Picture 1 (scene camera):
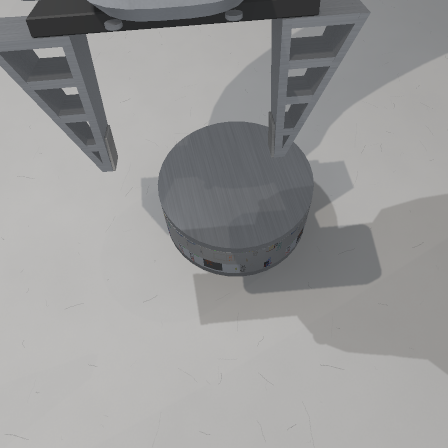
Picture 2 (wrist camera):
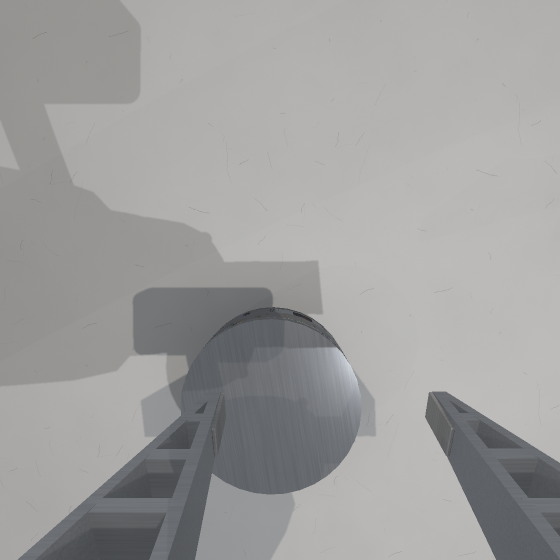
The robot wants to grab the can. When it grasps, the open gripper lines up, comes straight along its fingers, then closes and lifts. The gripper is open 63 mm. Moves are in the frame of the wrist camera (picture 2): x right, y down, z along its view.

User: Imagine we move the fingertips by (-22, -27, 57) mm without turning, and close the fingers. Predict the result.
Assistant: A finger catches its edge, and pushes it aside.

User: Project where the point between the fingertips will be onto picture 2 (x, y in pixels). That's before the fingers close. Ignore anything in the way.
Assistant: (264, 304)

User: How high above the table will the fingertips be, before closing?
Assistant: 28 mm
